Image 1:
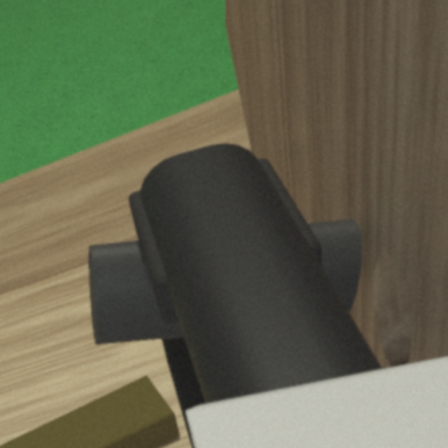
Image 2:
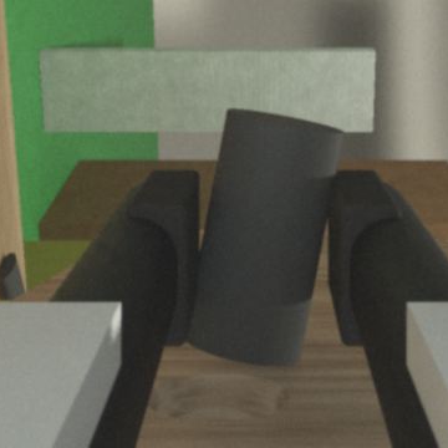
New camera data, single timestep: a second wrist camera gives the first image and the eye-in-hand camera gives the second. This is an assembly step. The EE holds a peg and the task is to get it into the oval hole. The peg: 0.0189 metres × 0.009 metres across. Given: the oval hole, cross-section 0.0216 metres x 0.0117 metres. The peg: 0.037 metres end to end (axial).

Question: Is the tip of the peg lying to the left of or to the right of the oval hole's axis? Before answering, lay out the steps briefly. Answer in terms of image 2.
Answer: Tip at [242, 347], oval hole at [216, 395]
Gap along the axis ≈ 3.9 mm
Pushed straight in, it lands at [242, 371]
Its miss has a component of 25.7 px right
Scale that way ≈ 6.52 px/mm
Offset = 25.7 / 6.52 = 3.9 mm
So: right
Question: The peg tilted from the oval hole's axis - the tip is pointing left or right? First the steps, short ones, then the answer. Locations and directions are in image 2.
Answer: Tip at [242, 347]
30 mm back along its center line: [277, 160]
If it were straight, that would be at [242, 157]
The difference has a component of 35.6 px right
At about 6.3 px/mm, that's 35.6 / 6.3 = 5.7 mm
Its back end leans asin(5.7 / 30) = 11° that way, so its tip points left
So: left
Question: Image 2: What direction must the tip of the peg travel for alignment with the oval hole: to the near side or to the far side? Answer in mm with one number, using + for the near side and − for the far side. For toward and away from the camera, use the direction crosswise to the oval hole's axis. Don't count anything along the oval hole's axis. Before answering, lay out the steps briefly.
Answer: Image 2: tip at [242, 347], oval hole at [216, 395]
Image 1: tip at [343, 273], oval hole at [391, 315]
Let g be the gap along the axis, d the offset away from image 2's camera, and s the offset to the right in image 2
s ≈ 3.9 mm
In image 2 it looks 6.5 mm out along the axis: 0.86 g + 0.52 d - 0.01 s = 6.5
In image 1 it looks -7.3 mm across the axis (down is positive): -0.73 d - 0.69 s = -7.3
Solving: g = 3.8 mm, d = 6.3 mm
So: +6.3
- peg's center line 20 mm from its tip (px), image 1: [204, 286]
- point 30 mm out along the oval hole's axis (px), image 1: [177, 360]
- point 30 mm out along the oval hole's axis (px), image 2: [216, 194]
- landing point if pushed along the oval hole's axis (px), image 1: [371, 266]
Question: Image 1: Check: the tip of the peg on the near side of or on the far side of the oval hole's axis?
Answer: far side
